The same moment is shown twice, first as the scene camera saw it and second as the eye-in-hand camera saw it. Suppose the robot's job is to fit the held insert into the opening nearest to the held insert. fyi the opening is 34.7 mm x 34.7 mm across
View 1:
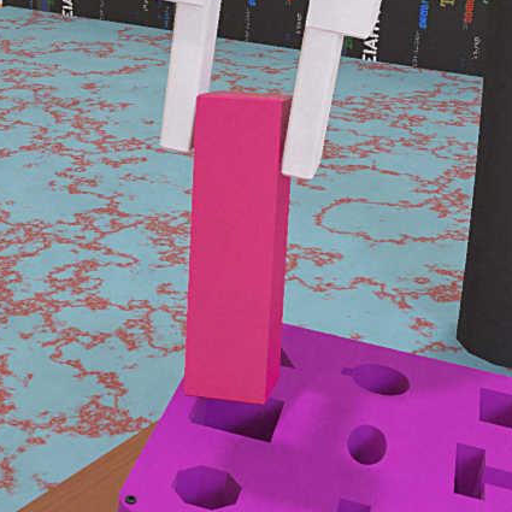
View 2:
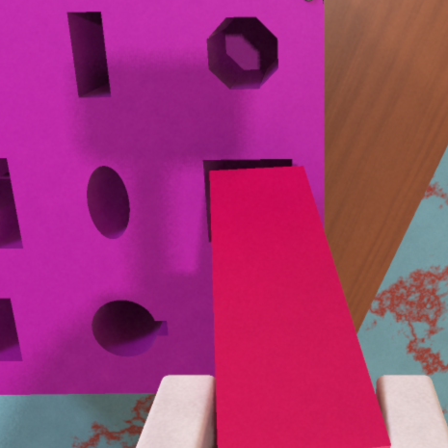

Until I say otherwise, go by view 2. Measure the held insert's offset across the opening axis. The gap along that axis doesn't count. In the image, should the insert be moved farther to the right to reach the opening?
No
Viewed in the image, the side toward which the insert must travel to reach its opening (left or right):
Left
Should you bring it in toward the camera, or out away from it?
Out away from it
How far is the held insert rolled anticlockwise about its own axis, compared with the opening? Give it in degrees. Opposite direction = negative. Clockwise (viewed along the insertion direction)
-1
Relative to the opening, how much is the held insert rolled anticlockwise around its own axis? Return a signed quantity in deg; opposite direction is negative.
-1
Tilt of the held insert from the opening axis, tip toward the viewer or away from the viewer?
toward
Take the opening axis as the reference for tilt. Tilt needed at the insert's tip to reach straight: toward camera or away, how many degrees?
Away, 9°
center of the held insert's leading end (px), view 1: (232, 388)
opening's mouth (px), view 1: (238, 411)
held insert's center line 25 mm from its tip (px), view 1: (235, 331)
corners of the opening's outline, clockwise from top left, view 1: (210, 382), (285, 401), (270, 443), (190, 422)
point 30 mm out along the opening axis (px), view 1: (249, 351)
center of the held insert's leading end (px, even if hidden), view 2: (258, 207)
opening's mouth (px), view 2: (249, 201)
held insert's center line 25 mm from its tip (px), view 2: (263, 244)
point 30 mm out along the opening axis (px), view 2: (242, 229)
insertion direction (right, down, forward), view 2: [-0.01, -0.34, 0.94]
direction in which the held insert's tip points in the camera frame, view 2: [-0.14, -0.51, 0.85]
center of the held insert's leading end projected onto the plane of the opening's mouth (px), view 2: (259, 197)
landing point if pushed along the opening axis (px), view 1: (228, 411)
